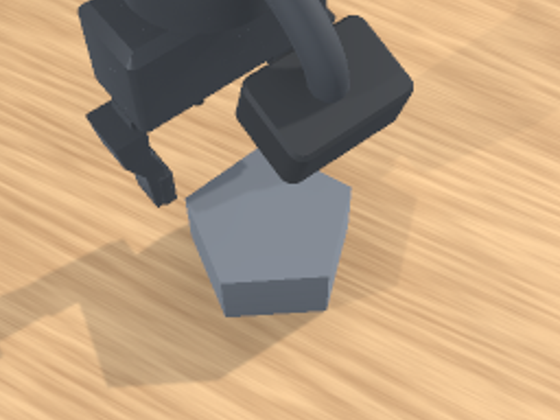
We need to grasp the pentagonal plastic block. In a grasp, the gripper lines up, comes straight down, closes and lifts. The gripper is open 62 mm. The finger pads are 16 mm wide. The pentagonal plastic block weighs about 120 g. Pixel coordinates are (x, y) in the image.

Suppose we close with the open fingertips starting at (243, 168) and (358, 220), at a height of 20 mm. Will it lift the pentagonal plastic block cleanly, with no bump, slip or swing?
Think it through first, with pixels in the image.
Way in: clear.
The fingers overlap it by 15 mm from their tips.
Width at the pads: 57 mm
Once gripped, the pads press on it about 20° from head-on.
Weight: about 120 g
Center of mass: (270, 235), 27 mm horizontally from the middle of where it's gripped
The pads can hold that.
Answer: Yes.
